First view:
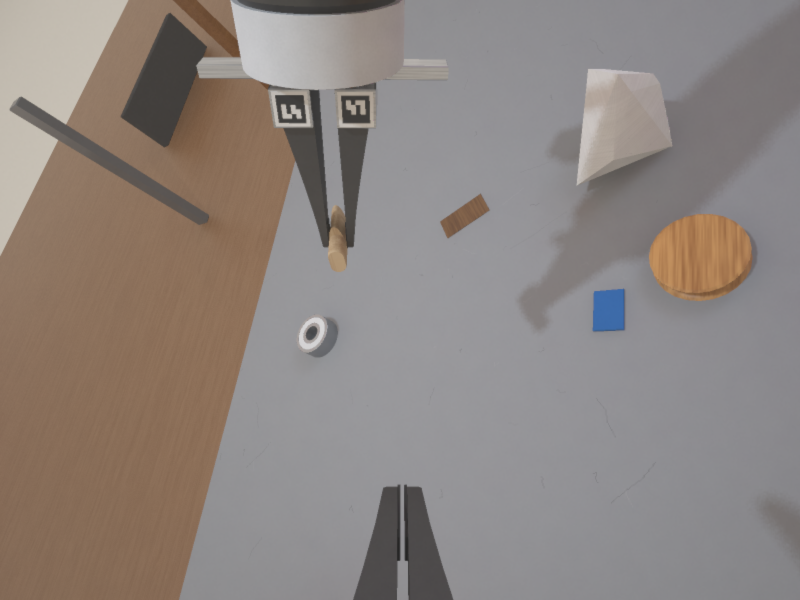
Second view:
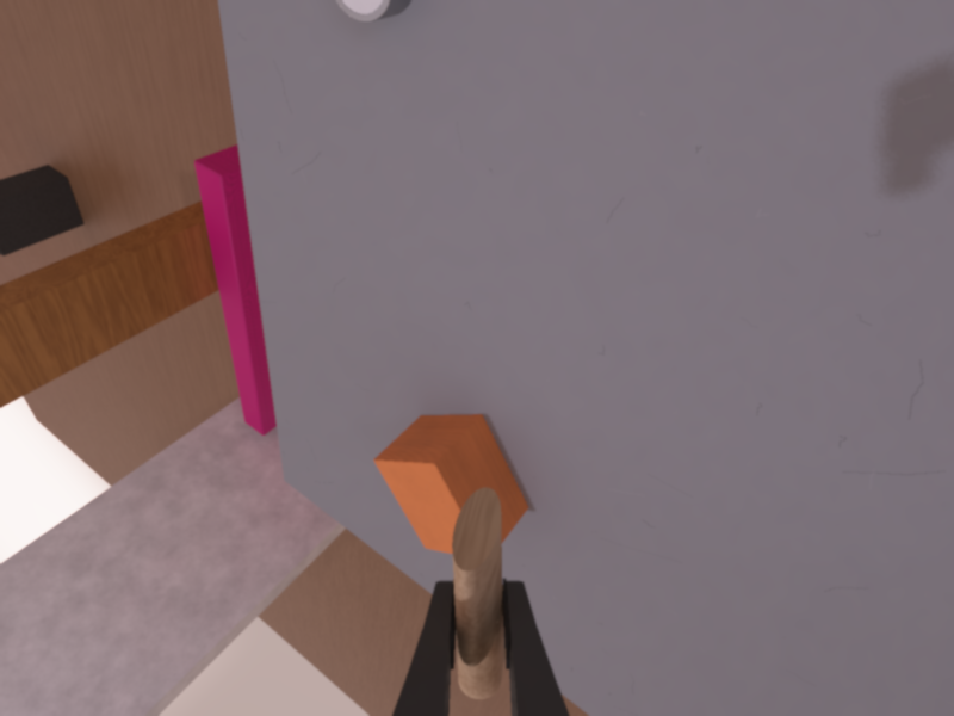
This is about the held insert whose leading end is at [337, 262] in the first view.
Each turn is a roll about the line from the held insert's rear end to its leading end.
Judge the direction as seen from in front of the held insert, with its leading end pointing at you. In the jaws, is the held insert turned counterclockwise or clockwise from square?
Counterclockwise
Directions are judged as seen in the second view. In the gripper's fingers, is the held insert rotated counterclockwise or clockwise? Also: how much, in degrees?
Clockwise, 9 degrees
